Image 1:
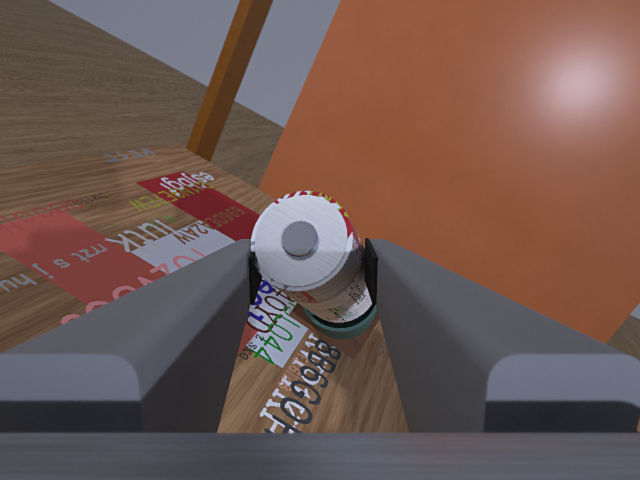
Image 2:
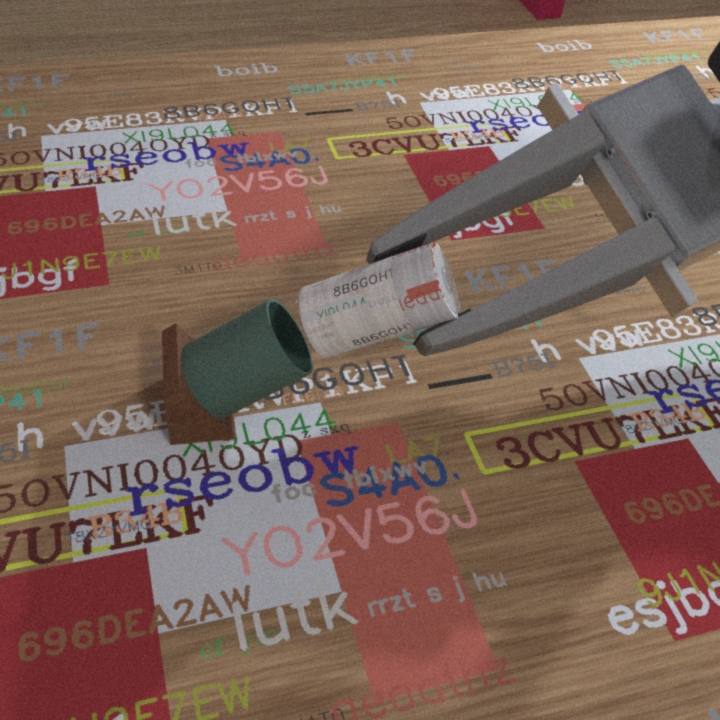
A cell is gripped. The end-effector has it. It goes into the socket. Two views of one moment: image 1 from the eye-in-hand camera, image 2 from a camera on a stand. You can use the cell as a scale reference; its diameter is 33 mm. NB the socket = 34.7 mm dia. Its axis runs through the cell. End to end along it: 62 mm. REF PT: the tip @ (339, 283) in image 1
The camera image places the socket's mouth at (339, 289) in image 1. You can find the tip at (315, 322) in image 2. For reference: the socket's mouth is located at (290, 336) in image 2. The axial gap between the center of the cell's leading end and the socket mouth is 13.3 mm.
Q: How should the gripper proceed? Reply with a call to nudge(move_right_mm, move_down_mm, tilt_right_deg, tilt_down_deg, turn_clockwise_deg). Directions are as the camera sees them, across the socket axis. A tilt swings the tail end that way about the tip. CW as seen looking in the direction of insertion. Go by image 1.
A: nudge(-0.2, 0.0, 10, 3, 0)
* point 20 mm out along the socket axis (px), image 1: (338, 280)
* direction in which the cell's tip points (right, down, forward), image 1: [0.25, 0.33, 0.91]
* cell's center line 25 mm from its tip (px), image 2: (367, 305)
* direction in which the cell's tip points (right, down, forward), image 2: [-0.91, 0.28, 0.32]
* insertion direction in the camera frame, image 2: [-0.86, 0.44, 0.25]
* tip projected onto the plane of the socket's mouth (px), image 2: (290, 336)
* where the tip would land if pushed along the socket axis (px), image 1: (340, 289)
